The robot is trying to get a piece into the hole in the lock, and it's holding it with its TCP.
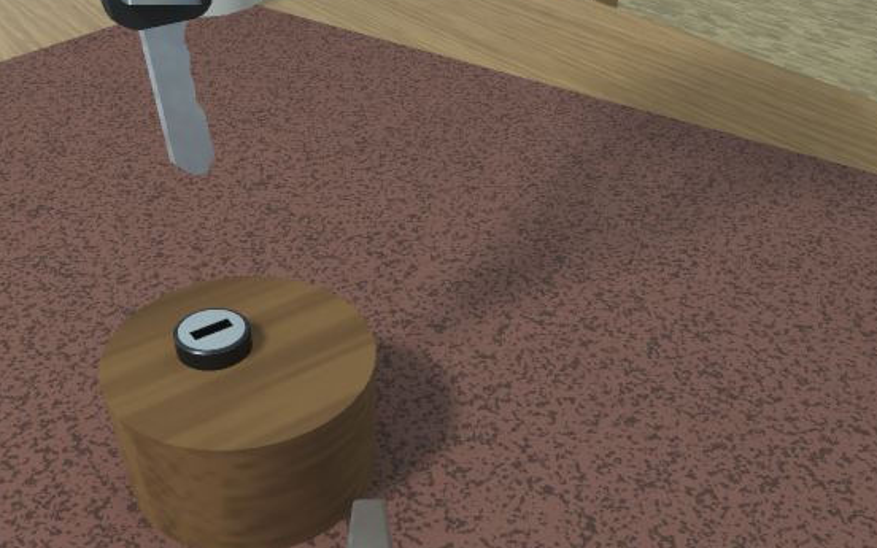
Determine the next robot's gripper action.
Swing the piece's rear end 3 degrees right and 6 degrees towards the camera, pivoting on its tip. Move the piece 2.6 mm left and 0.8 mm towards the camera. Then guide it straight in.
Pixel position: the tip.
(197, 171)
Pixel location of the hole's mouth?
(211, 329)
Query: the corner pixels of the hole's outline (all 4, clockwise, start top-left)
(188, 332), (227, 318), (234, 325), (195, 340)
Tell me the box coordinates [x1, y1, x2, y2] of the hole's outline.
[188, 318, 234, 340]
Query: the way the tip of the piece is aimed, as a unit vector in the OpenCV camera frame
[0.07, 0.79, 0.61]
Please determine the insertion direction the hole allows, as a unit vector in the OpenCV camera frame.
[-0.01, 0.74, 0.68]
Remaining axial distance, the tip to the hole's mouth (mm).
37.3 mm
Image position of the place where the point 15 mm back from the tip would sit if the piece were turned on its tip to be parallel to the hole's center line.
(185, 95)
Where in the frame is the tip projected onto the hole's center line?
(184, 175)
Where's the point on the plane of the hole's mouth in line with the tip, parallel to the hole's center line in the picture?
(222, 325)
